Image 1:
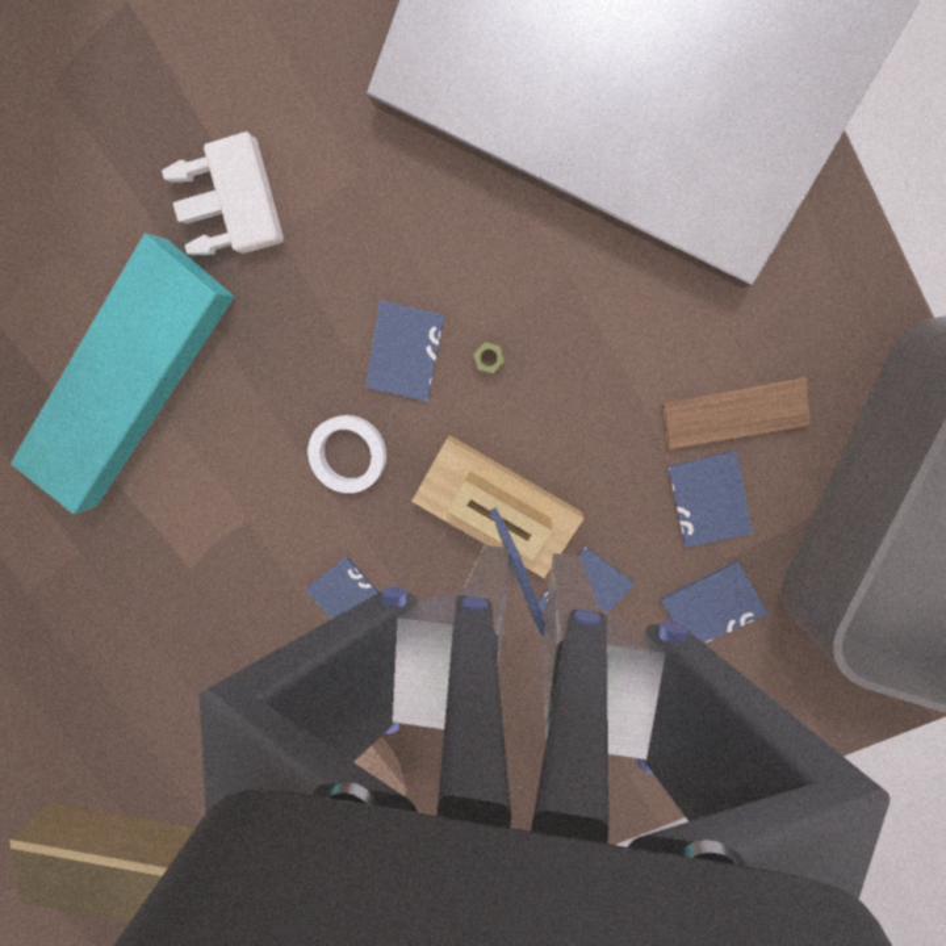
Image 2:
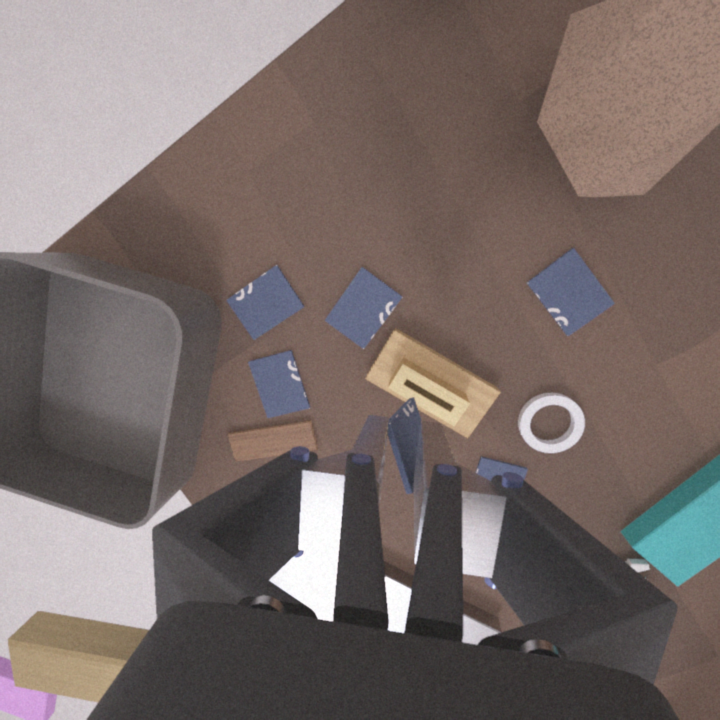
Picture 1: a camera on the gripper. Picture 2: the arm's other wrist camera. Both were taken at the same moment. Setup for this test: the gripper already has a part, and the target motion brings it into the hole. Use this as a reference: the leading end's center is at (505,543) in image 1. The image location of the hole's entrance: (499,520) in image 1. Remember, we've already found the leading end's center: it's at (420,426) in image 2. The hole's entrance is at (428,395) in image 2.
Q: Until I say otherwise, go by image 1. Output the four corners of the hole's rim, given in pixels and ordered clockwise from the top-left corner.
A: (470,499), (532,535), (527,542), (466,506)

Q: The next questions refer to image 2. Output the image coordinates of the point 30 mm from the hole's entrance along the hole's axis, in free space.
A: (432,420)

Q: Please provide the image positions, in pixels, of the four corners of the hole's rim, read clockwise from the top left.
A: (406,379), (454,406), (450,412), (403,384)

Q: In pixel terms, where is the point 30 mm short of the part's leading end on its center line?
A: (399,456)

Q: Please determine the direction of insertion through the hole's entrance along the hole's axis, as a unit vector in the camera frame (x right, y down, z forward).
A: [0.12, -0.24, 0.96]

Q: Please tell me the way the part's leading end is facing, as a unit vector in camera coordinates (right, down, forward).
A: [0.36, -0.18, 0.92]

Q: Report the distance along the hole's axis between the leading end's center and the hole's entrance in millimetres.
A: 29.2 mm

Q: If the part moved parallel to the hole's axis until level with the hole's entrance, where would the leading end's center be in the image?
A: (419,401)

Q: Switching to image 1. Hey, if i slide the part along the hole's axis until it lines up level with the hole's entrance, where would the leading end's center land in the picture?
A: (510,513)

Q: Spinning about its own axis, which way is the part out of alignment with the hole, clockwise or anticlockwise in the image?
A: It's out clockwise.

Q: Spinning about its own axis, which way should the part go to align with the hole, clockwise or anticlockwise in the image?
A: It should go anticlockwise.

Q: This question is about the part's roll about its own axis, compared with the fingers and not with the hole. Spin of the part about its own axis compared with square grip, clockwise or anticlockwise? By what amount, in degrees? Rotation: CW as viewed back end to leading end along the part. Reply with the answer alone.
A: anticlockwise, 24°

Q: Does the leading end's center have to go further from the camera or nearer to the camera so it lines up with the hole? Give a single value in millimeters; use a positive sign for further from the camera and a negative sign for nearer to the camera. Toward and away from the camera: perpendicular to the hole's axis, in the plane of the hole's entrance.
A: 3.6

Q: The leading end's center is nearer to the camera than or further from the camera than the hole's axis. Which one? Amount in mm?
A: nearer, 3.6 mm

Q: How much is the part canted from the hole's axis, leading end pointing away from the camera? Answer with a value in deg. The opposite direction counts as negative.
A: 0

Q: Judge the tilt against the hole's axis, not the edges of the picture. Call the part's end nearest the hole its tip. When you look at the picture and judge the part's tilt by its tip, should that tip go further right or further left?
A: The tip should go further right.

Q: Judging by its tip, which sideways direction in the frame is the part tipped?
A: Left

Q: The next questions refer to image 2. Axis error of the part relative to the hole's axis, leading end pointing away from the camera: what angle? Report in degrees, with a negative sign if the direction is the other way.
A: 4

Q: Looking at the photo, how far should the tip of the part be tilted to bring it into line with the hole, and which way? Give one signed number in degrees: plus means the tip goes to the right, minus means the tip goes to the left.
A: -14°

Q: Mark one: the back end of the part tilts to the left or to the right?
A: left
